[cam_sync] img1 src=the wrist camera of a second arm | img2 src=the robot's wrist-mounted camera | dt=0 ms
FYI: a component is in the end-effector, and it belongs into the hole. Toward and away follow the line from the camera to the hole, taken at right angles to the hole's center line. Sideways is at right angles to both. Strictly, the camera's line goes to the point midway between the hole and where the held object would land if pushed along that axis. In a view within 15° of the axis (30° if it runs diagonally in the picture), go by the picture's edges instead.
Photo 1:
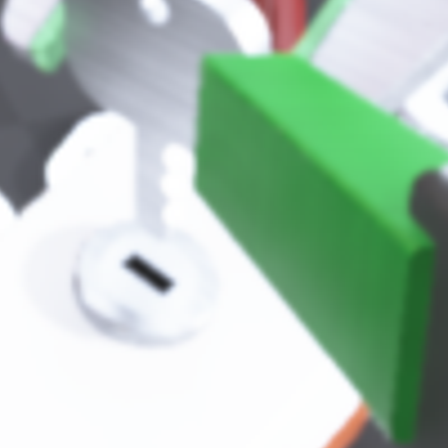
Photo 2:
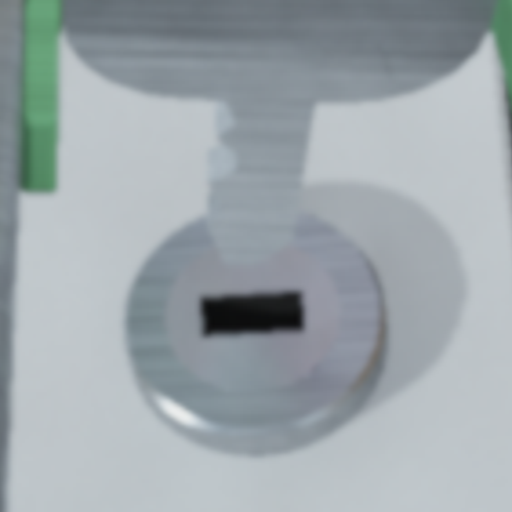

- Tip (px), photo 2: (239,249)
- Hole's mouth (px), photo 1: (148,273)
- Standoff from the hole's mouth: 9.2 mm
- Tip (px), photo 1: (160,233)
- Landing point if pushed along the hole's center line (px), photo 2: (251,313)
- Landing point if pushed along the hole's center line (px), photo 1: (148,274)
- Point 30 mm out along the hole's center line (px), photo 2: (208,83)
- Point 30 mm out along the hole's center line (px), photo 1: (190,130)
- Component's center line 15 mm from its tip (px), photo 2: (256,122)
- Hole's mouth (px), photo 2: (252,313)
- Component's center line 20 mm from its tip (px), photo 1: (161,126)
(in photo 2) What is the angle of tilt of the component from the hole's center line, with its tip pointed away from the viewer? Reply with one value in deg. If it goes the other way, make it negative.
-1
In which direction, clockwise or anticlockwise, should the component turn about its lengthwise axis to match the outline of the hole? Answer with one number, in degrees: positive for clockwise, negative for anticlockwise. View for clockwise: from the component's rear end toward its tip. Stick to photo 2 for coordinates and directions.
0
